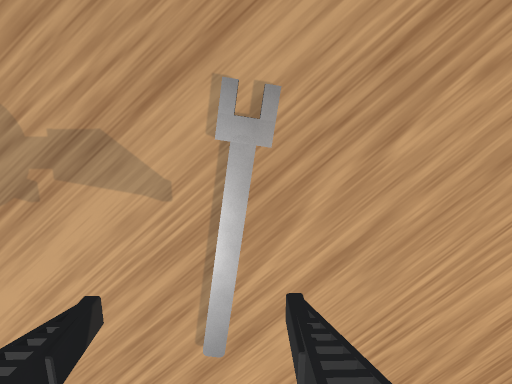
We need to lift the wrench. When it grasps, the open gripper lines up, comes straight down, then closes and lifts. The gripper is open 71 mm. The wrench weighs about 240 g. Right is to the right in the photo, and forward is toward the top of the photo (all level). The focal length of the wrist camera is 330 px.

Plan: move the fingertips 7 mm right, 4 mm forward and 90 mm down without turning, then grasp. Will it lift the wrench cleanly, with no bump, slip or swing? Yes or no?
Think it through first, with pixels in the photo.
Open fingertips: (172, 223) and (281, 222)
Their height above the table: 4 mm
Way in: clear.
The fingers overlap it by 5 mm from their tips.
Width at the pads: 17 mm
Once gripped, the pads press on it about 5° from head-on.
Weight: about 240 g
Center of mass: (232, 218), 4 mm horizontally from the middle of where it's gripped
The pads can hold that.
Answer: Yes
